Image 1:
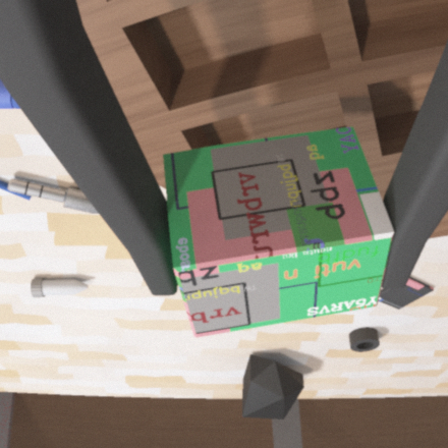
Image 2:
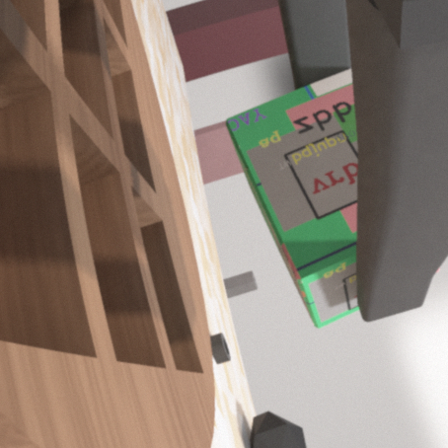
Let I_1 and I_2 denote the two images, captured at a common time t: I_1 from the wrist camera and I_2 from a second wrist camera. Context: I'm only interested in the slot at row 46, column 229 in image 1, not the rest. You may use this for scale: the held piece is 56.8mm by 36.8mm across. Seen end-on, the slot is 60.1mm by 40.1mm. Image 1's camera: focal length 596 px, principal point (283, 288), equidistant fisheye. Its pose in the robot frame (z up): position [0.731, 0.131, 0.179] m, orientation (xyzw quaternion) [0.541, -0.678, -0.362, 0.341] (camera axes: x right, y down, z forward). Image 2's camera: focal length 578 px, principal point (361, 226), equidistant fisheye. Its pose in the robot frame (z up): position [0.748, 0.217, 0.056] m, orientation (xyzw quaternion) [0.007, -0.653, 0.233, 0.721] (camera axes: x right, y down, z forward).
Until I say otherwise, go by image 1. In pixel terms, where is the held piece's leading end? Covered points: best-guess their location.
(261, 179)
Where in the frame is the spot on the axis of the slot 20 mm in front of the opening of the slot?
(230, 84)
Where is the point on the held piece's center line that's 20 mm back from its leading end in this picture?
(272, 227)
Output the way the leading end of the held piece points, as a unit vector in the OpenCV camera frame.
[-0.19, -0.83, 0.53]
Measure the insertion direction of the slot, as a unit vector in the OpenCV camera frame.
[-0.07, -0.86, 0.51]
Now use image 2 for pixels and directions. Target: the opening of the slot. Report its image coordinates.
(116, 249)
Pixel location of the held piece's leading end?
(269, 226)
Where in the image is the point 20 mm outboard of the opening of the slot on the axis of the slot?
(189, 226)
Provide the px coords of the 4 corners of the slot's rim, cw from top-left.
(68, 112), (119, 172), (166, 368), (116, 361)
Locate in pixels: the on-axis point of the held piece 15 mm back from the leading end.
(315, 205)
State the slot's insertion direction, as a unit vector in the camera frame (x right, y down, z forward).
[-0.94, 0.29, -0.15]
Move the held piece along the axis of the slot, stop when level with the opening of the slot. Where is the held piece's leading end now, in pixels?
(144, 265)
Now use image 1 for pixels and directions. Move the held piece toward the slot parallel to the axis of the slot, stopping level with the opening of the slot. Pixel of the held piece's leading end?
(256, 98)
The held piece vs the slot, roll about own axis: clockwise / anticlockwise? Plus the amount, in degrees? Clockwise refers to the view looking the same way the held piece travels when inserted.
14.5° clockwise
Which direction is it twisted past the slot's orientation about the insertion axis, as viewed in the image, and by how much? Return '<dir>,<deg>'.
clockwise,14.5
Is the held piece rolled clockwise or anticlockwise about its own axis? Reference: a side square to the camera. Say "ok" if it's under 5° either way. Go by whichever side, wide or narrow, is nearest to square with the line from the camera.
clockwise
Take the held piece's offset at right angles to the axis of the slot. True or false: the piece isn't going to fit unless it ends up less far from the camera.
True
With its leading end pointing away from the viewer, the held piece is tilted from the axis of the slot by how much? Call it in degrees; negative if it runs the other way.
2.1
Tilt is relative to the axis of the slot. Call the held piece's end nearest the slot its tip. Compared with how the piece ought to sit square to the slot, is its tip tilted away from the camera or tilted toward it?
Away from the camera
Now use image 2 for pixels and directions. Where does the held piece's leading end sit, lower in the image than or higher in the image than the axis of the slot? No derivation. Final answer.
lower
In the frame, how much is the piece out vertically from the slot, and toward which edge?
6.3 mm, toward the bottom edge
